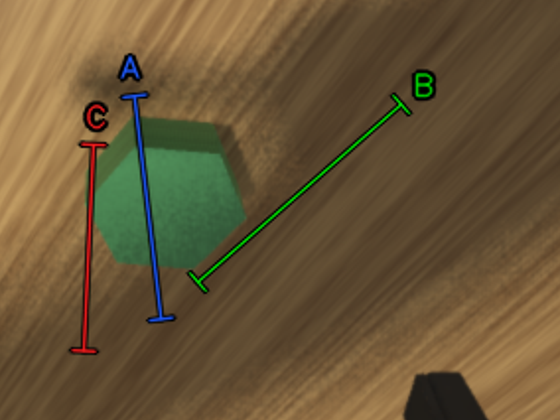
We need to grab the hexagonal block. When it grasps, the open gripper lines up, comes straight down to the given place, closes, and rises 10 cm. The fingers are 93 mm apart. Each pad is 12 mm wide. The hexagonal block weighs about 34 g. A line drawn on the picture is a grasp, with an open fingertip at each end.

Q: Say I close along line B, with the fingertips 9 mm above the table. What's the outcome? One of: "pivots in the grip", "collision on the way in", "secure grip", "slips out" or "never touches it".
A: never touches it
